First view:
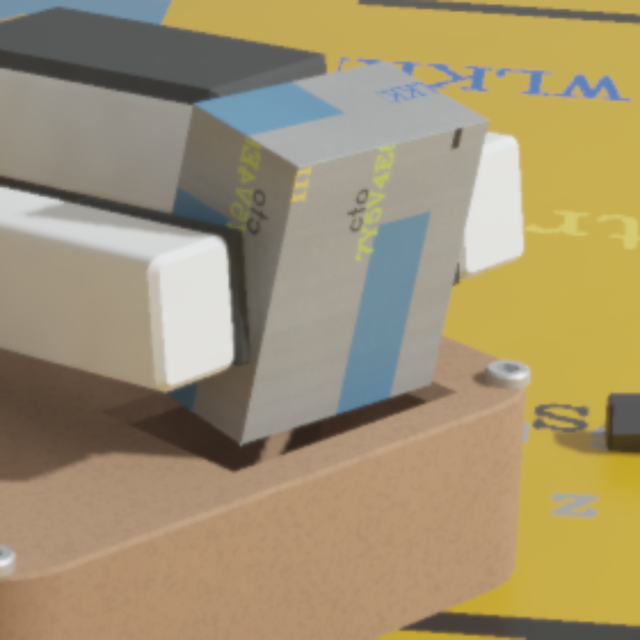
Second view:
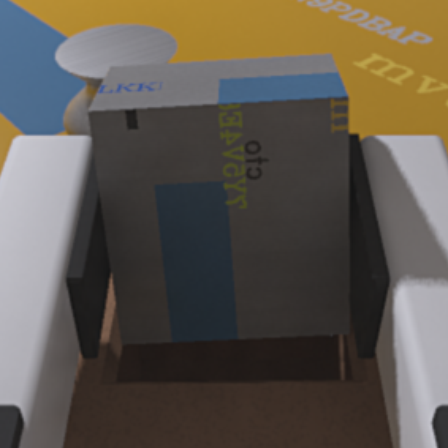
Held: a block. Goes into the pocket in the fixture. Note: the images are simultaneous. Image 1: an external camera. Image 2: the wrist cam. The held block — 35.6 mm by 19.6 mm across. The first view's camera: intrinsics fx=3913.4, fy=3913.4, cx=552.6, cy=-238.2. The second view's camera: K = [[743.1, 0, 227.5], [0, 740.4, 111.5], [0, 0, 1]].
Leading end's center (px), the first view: (287, 380)
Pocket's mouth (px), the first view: (281, 401)
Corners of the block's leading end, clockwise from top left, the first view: (139, 376), (330, 321), (430, 384), (241, 444)
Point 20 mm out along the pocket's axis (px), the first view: (288, 260)
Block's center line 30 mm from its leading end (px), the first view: (329, 177)
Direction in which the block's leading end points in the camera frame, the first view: [-0.21, 0.93, 0.30]
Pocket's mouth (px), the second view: (234, 320)
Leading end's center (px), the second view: (235, 301)
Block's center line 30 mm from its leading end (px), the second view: (223, 138)
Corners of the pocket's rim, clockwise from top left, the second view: (131, 276), (338, 274), (354, 371), (114, 373)
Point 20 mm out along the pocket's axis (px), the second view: (231, 229)
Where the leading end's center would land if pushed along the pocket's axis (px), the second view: (235, 315)
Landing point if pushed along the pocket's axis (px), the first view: (286, 404)

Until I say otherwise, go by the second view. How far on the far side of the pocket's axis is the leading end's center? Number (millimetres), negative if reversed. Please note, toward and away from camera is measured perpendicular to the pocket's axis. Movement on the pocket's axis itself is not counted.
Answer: 1.1

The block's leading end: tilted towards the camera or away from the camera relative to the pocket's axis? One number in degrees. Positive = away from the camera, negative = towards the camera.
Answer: -9

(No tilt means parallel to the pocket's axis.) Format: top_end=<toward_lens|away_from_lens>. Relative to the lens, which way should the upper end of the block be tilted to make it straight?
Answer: top_end=toward_lens

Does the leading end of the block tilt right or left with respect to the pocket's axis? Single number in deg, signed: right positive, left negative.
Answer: 2

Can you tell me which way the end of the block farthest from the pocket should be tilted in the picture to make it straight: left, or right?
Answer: Right
